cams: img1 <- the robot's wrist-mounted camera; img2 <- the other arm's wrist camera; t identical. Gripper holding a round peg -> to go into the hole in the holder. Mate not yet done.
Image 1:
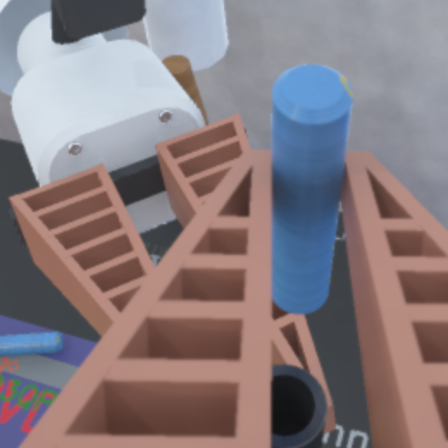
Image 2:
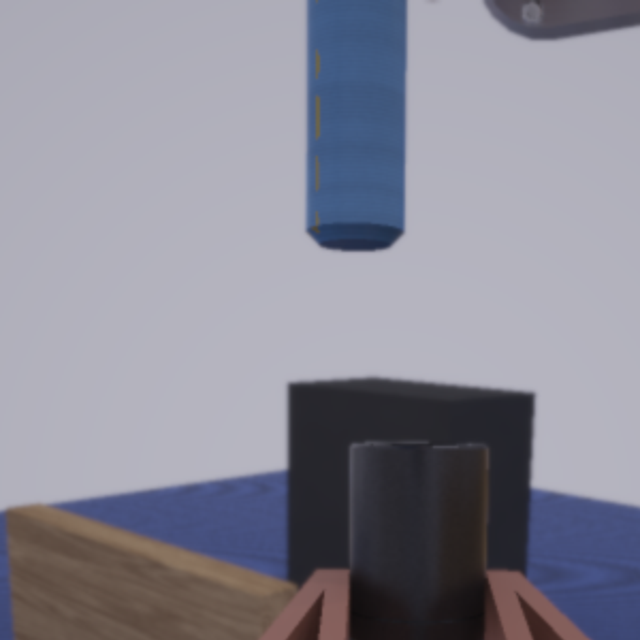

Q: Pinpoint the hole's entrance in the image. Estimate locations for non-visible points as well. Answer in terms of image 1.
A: [284, 404]
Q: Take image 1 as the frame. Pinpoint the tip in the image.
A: [298, 291]
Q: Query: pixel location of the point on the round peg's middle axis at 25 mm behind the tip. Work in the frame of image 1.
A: [303, 226]
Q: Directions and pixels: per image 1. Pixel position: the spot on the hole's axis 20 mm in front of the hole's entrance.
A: [286, 367]
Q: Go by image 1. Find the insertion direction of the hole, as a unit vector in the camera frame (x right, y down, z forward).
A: [0.00, 0.67, 0.75]
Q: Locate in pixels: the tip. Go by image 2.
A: [355, 245]
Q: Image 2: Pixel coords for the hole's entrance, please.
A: [419, 444]
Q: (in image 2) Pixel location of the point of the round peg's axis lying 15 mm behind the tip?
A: [356, 123]
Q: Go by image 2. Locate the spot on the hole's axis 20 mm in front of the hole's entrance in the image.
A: [421, 300]
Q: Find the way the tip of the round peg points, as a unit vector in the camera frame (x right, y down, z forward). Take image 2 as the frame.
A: [-0.01, 1.00, 0.09]
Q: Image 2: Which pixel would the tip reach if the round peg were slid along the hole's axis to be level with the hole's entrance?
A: [353, 446]
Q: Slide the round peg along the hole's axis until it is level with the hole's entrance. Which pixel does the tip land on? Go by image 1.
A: [295, 343]
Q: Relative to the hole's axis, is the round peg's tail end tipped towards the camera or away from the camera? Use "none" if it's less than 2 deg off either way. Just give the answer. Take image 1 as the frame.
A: none
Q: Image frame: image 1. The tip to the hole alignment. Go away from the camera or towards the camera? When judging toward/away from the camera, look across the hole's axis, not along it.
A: Towards
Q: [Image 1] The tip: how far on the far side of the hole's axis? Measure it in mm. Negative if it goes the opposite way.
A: 14.8
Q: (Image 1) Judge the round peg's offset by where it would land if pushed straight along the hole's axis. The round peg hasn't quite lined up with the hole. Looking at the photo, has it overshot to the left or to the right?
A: It has overshot to the right.
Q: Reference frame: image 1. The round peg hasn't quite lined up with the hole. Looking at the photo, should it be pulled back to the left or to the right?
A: It should be pulled back to the left.
